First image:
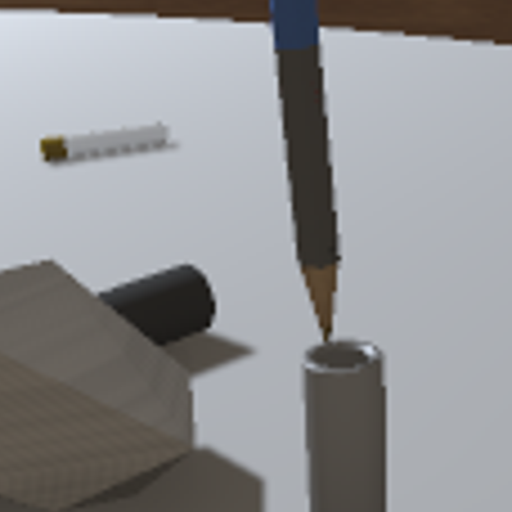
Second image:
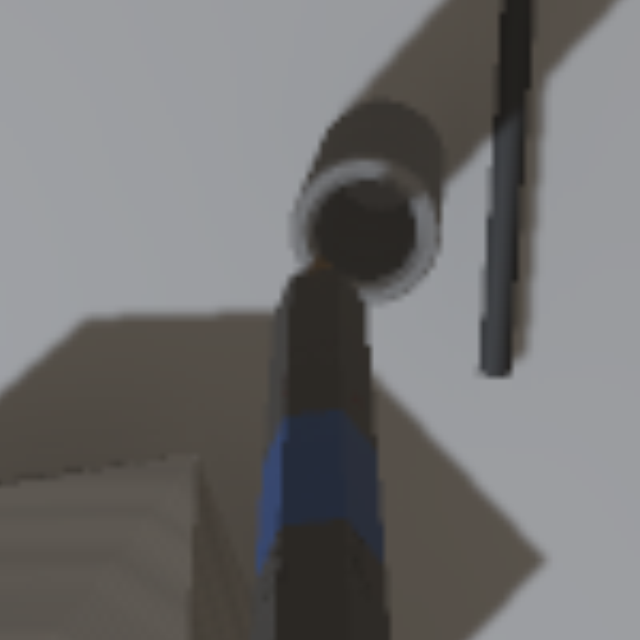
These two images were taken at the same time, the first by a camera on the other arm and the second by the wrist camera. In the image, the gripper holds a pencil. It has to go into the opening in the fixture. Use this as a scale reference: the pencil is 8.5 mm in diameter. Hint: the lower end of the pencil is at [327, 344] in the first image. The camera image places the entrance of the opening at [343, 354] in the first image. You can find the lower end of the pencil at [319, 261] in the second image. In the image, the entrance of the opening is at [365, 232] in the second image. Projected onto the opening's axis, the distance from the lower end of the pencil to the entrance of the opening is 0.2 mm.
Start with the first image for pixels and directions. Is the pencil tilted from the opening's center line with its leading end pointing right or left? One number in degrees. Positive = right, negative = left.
+4
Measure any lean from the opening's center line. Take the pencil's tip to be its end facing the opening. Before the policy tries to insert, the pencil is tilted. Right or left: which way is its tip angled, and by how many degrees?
Right, 4 degrees
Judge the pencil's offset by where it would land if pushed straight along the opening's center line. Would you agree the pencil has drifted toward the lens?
No
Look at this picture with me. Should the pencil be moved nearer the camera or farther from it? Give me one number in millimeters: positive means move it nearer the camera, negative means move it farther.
+5 mm
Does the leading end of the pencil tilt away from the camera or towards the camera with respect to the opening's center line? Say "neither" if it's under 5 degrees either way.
neither
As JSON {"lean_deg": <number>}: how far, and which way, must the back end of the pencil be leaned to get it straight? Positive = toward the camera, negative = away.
{"lean_deg": -3}
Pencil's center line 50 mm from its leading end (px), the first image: [300, 81]
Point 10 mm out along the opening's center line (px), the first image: [342, 303]
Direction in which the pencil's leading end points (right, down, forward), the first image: [0.05, 0.85, 0.53]
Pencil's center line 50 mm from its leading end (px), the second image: [319, 429]
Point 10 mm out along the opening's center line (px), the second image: [360, 251]
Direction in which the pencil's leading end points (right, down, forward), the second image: [0.00, -0.28, 0.96]
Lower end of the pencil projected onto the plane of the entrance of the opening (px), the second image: [320, 260]
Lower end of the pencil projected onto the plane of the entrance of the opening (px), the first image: [327, 345]
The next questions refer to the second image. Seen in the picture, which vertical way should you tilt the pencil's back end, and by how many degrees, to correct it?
Up, 4°
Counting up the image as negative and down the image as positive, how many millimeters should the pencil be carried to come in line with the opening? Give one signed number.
-3 mm
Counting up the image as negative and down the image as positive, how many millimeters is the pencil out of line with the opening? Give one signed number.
+3 mm
